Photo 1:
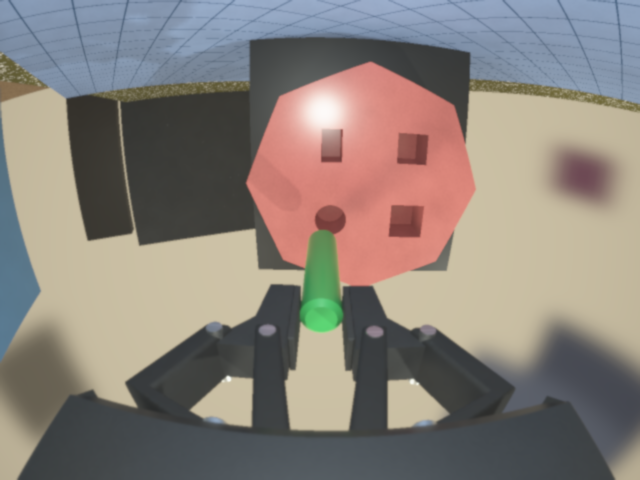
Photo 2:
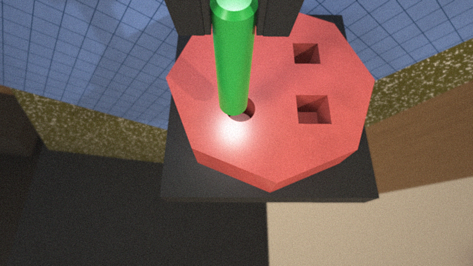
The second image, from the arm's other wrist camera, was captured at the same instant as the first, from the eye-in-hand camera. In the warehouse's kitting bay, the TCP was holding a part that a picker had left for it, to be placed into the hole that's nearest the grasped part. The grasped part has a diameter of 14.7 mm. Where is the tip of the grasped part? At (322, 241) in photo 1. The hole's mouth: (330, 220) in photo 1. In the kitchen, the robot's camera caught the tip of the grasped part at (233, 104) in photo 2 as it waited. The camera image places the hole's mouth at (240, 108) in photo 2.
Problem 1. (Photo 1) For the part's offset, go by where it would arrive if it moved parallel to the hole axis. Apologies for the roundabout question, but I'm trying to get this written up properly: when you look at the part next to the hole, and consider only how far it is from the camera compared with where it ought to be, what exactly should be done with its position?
Move it closer to the camera
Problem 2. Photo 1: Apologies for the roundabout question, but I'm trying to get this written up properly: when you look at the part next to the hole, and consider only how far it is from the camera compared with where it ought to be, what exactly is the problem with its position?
It's too far from the camera
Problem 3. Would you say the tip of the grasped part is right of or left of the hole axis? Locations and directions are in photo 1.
left
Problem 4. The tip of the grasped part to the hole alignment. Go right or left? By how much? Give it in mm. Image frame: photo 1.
4.5 mm right
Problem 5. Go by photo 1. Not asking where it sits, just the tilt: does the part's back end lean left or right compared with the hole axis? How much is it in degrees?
0 degrees
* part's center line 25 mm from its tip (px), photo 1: (322, 263)
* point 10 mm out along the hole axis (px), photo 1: (330, 226)
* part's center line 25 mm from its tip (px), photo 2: (233, 77)
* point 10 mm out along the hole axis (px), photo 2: (240, 100)
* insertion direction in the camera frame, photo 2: [-0.02, 0.39, 0.92]
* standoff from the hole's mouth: 15.7 mm
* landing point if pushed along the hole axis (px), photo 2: (233, 117)
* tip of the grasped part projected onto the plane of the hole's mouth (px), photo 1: (322, 230)
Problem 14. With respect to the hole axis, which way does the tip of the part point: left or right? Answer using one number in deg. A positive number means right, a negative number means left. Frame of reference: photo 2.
0
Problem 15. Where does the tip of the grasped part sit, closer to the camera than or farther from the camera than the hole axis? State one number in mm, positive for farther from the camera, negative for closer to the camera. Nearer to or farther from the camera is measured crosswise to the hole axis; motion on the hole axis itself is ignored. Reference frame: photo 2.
-6.4
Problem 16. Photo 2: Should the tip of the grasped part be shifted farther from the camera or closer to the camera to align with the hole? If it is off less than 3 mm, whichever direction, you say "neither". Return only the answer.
farther
